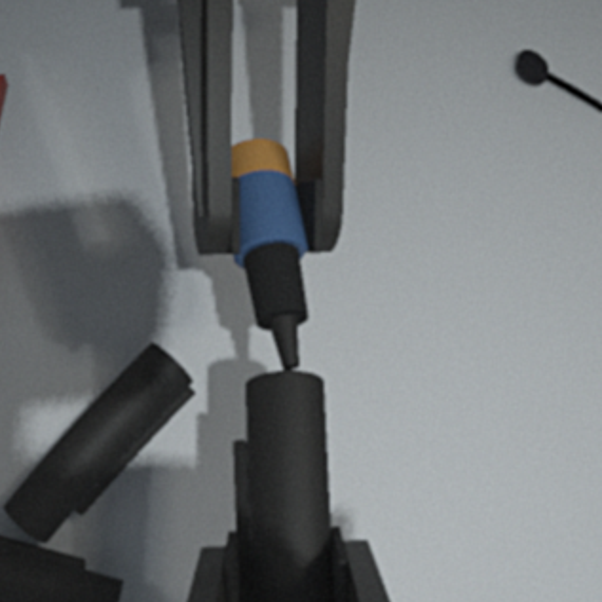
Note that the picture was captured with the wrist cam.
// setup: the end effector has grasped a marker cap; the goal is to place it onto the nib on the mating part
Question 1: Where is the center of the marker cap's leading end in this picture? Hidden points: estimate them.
(284, 382)
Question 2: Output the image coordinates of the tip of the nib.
(291, 367)
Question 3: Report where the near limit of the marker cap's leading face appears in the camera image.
(282, 369)
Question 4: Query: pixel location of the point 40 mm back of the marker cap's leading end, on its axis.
(293, 598)
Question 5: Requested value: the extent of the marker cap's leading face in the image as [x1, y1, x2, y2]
[245, 369, 324, 393]
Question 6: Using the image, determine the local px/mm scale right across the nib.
5.4
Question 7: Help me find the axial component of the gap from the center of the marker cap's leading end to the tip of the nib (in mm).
2.8 mm
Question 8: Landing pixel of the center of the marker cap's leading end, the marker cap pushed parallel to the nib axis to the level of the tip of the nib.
(282, 368)
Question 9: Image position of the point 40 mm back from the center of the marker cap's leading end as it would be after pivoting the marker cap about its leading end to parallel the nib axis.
(321, 595)
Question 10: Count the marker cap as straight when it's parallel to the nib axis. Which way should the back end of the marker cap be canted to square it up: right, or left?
It should be canted right.
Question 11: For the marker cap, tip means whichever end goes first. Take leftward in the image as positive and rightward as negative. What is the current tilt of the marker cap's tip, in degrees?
-7°
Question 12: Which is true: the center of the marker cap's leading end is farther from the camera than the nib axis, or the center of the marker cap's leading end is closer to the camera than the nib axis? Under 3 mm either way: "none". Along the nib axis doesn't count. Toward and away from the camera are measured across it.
none
